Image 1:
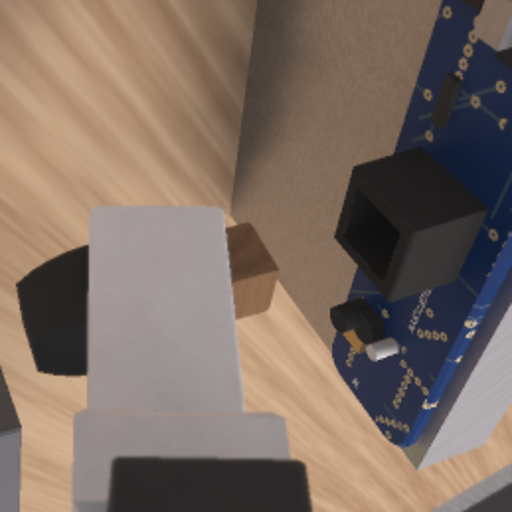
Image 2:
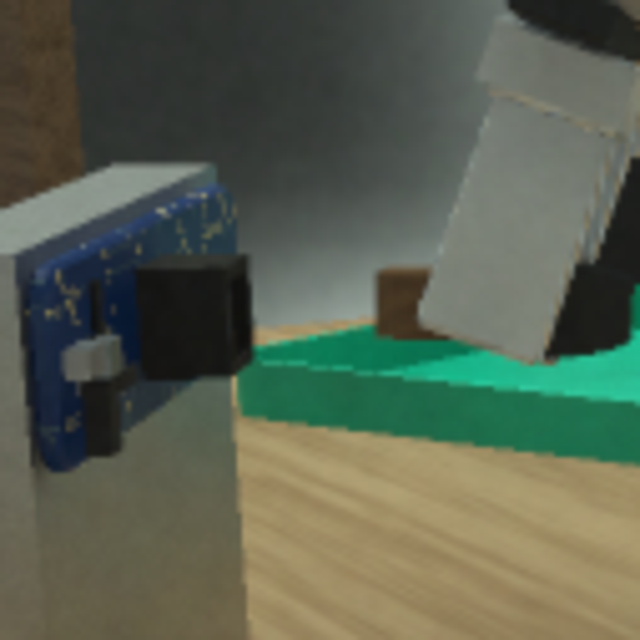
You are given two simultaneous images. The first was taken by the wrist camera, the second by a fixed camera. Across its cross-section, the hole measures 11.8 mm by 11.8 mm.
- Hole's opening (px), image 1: x=369, y=235
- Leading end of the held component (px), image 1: x=260, y=266
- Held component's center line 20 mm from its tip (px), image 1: x=141, y=297
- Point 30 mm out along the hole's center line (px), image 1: x=209, y=285
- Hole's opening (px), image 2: x=241, y=315
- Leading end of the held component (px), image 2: x=381, y=301
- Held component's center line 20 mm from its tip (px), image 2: x=511, y=306
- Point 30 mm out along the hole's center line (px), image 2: x=434, y=311
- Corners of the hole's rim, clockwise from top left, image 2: x=230, y=282, x=246, y=272, x=251, y=346, x=235, y=358
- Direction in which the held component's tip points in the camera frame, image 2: [-1.00, -0.03, -0.05]
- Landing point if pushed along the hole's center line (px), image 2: x=234, y=304
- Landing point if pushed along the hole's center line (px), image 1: x=383, y=227
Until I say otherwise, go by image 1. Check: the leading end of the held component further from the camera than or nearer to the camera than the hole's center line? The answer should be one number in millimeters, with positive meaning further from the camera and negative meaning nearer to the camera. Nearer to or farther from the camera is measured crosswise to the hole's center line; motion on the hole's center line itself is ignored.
-4
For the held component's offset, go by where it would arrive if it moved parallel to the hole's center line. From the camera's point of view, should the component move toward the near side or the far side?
Toward the far side.
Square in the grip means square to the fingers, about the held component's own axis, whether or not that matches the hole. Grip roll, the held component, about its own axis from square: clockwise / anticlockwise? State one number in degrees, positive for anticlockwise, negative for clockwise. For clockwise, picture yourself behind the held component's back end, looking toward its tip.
+7
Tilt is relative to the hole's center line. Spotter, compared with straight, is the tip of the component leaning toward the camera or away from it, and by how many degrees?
Toward the camera, 2°
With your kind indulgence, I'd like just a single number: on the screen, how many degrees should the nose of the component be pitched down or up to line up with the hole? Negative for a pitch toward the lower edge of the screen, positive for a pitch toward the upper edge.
+2°
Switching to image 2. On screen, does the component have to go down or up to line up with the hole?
Down
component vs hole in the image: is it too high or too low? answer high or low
high
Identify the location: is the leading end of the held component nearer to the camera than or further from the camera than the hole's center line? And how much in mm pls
4 mm nearer
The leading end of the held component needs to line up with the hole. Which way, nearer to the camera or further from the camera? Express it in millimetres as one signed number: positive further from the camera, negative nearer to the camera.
+4
